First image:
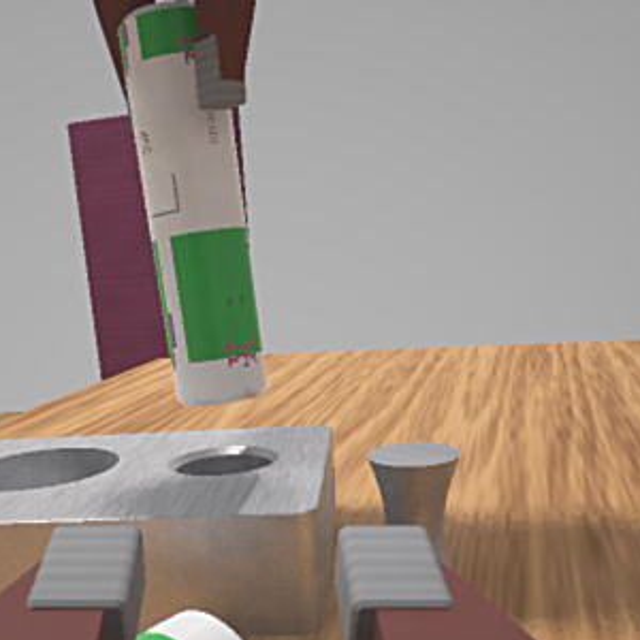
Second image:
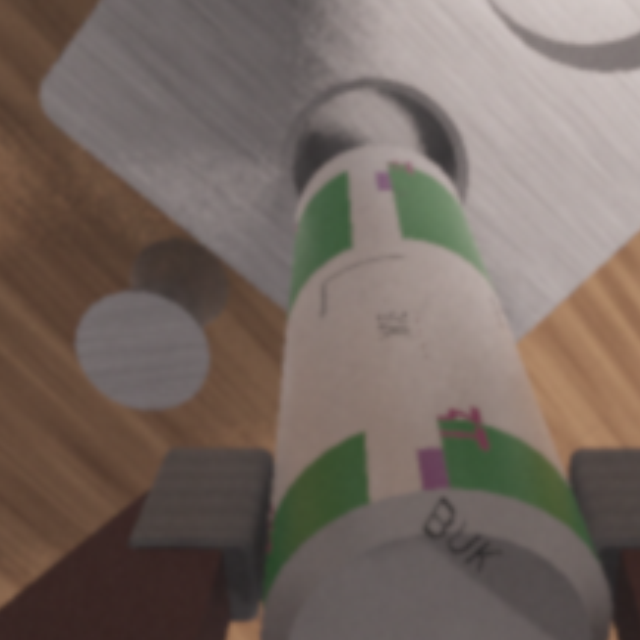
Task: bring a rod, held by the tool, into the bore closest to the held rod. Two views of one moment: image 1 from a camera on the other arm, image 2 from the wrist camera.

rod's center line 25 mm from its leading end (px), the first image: [209, 307]
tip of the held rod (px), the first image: [223, 399]
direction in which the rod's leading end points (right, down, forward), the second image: [-0.08, -0.49, 0.87]
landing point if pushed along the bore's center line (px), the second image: [383, 191]
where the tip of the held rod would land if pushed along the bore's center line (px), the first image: [228, 457]
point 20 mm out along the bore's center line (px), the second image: [368, 215]
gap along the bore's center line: 17 mm
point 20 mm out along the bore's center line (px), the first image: [216, 388]
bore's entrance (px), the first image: [223, 460]
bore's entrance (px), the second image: [374, 176]
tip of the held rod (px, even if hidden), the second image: [379, 224]
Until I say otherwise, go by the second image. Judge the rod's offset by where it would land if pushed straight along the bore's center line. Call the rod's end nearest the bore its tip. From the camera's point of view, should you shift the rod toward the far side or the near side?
The near side
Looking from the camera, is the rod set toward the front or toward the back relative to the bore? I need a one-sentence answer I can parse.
It is set toward the back.
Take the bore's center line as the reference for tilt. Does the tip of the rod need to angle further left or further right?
Further right
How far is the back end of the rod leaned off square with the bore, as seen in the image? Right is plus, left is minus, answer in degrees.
4°
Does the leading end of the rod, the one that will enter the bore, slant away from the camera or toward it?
away
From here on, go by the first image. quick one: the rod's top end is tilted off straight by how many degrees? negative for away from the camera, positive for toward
-3°
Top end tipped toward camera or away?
away
